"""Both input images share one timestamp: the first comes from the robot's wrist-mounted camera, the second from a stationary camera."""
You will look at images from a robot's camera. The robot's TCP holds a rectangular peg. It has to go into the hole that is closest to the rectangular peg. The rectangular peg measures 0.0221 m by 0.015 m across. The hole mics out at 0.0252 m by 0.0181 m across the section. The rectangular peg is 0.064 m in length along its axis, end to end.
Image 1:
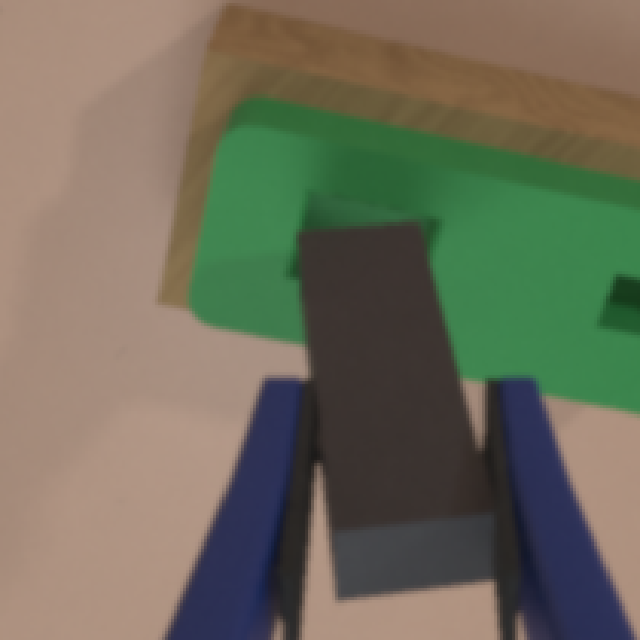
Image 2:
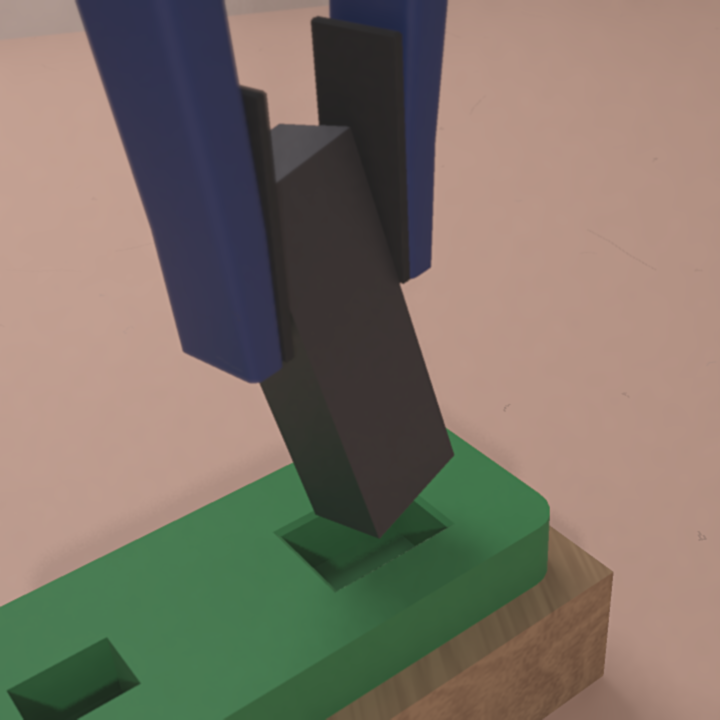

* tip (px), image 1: (358, 257)
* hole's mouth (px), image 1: (363, 248)
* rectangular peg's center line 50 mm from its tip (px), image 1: (400, 477)
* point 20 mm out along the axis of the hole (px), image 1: (360, 305)
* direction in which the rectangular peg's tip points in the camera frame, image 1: [-0.15, -0.53, 0.83]
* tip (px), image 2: (385, 484)
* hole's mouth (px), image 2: (363, 528)
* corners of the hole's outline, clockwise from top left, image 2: (280, 532), (387, 475), (447, 523), (336, 587)
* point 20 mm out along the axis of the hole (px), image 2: (357, 442)
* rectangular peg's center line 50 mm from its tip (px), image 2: (295, 242)
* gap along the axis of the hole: 13 mm
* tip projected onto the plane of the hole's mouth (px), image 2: (388, 538)
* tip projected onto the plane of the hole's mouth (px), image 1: (360, 224)

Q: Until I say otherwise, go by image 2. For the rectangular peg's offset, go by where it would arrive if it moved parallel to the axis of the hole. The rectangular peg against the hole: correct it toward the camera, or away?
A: away

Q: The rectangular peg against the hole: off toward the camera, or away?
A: toward the camera

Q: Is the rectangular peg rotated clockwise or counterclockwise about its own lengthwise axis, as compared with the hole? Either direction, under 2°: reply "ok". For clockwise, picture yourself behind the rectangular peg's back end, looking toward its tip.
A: counterclockwise

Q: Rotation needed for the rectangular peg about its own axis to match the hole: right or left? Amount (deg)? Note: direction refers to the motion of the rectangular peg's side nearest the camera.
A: left, 14°

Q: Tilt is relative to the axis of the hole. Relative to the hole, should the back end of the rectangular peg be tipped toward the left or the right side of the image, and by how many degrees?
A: Toward the right side, 13 degrees

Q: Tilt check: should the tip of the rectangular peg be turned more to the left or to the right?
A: left

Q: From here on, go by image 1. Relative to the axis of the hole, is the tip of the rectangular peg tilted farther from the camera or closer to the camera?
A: closer

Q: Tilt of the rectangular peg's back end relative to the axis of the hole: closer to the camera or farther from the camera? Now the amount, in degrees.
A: farther, 9°
